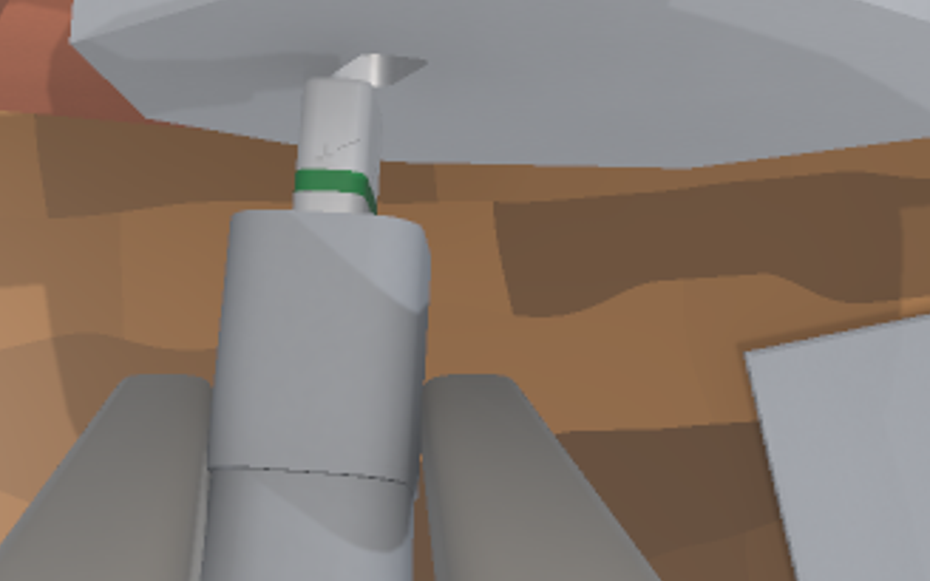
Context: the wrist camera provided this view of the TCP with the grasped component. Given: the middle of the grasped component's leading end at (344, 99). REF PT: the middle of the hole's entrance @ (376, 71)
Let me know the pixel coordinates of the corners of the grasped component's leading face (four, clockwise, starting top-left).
(303, 76), (370, 79), (382, 121), (320, 118)
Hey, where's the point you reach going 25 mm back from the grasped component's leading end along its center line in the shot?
(314, 479)
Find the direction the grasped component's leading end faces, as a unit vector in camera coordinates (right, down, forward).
[0.08, -0.92, 0.39]
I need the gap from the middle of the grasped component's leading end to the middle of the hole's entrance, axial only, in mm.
2 mm
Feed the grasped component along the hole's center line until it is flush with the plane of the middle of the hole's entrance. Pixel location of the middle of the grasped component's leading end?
(345, 64)
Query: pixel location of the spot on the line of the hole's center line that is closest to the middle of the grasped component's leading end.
(375, 105)
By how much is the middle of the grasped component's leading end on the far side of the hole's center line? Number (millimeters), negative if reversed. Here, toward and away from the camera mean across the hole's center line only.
-2
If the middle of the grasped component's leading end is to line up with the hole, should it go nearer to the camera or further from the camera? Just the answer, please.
further
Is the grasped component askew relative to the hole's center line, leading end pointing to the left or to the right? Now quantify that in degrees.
right, 2°
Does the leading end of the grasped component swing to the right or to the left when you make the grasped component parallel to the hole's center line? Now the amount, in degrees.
left, 2°
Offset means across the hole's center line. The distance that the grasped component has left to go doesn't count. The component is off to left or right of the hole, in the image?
Left
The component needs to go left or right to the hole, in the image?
Right
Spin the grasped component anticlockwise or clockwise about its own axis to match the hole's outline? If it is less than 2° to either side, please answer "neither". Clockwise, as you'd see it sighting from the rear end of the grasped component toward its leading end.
clockwise
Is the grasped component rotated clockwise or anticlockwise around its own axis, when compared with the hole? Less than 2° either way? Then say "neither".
anticlockwise
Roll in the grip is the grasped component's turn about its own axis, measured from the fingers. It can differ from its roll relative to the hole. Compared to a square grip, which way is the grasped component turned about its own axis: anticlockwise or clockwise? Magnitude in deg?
anticlockwise, 7°
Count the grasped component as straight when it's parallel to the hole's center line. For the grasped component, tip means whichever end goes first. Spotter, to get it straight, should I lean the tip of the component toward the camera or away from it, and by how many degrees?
Toward the camera, 6°
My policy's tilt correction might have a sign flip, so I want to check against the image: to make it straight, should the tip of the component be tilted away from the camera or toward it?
The tip should be tilted toward the camera.
